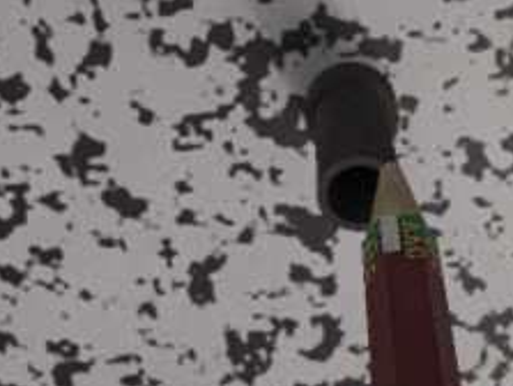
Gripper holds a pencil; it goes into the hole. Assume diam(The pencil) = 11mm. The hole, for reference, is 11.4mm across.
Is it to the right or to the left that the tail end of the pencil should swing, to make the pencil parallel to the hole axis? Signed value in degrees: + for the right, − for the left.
+1
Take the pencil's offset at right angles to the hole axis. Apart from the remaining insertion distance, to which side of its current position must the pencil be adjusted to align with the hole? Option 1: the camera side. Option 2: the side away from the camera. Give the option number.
2
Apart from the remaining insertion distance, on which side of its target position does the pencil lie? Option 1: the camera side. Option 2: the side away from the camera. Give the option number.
1
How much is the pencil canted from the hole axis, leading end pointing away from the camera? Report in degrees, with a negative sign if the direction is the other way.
-8
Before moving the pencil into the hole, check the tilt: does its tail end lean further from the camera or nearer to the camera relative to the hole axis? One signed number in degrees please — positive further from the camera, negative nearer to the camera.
+8
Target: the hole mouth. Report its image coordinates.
(359,194)
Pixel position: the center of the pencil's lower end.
(388,149)
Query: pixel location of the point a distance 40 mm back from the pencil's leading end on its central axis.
(408,322)
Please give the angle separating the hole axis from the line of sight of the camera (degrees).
29 degrees
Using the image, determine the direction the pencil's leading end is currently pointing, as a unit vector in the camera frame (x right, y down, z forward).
[-0.09, -0.59, 0.80]
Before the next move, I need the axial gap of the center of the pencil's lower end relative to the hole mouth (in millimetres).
1.4 mm
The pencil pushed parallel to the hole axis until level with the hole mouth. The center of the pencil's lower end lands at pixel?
(388,145)
